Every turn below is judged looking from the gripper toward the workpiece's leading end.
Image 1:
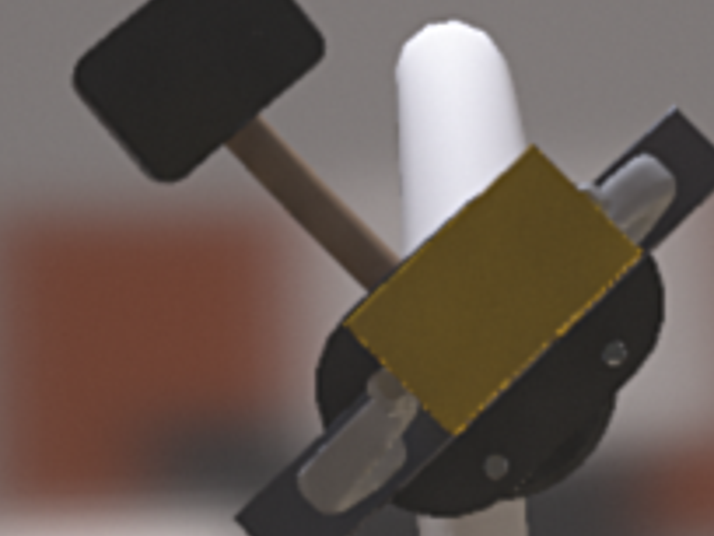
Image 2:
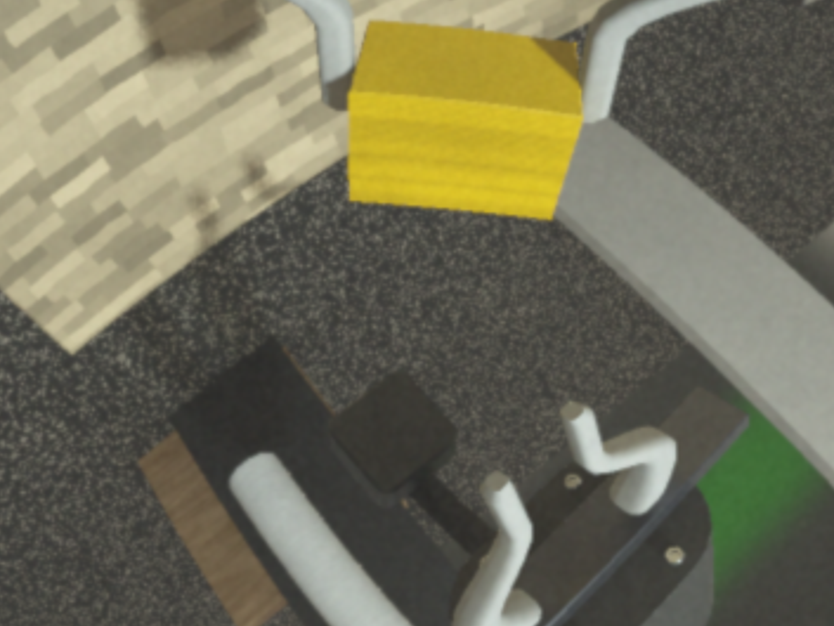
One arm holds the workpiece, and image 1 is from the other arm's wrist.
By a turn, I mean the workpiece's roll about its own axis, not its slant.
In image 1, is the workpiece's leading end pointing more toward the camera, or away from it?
toward

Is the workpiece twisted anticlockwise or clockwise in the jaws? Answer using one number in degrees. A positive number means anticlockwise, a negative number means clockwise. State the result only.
-1

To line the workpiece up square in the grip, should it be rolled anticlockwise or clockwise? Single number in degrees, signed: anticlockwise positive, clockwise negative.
1
